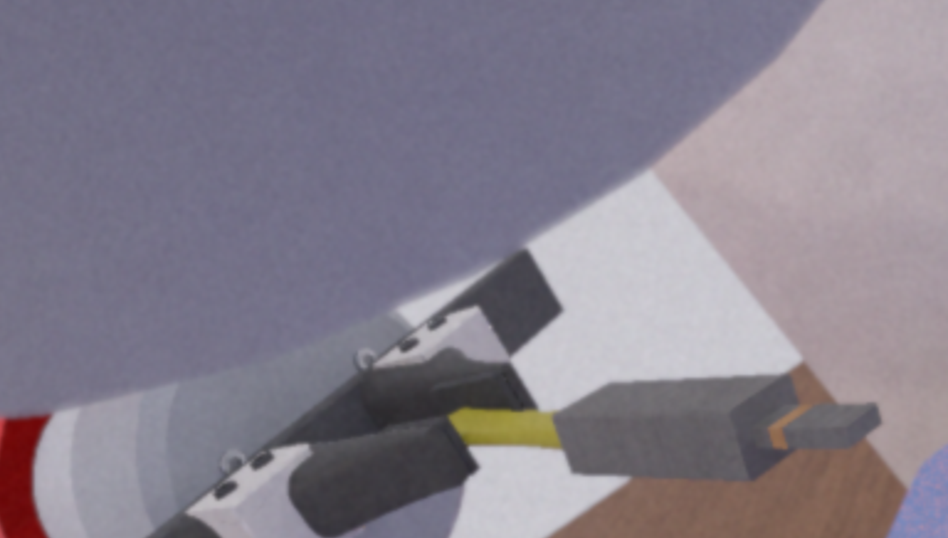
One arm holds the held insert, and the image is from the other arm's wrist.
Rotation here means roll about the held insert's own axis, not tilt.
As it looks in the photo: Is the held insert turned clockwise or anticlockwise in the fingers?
Clockwise
